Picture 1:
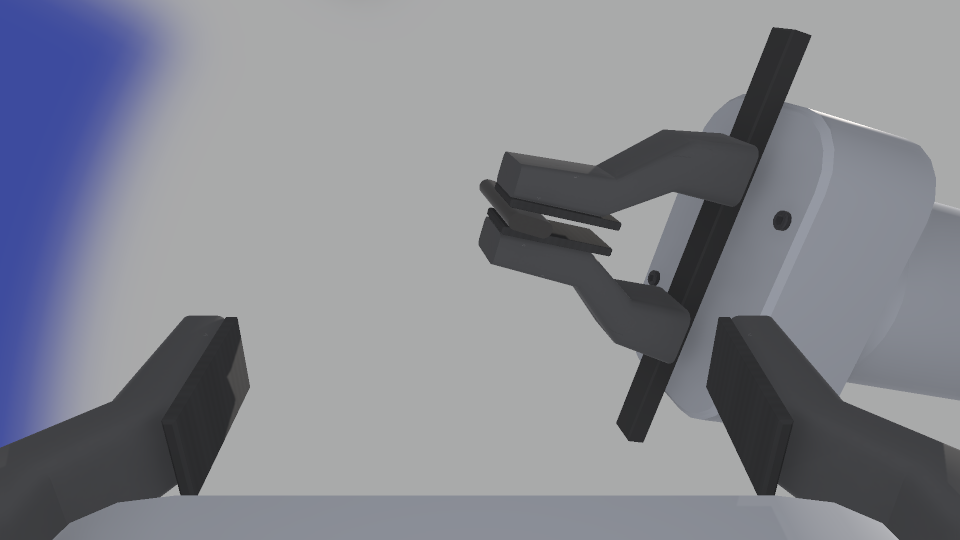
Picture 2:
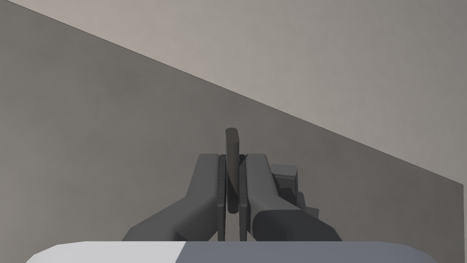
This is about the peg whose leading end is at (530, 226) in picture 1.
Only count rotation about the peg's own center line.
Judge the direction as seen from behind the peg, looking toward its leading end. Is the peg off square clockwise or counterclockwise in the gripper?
Counterclockwise
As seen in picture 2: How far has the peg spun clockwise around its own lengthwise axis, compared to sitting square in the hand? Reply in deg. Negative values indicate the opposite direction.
-4
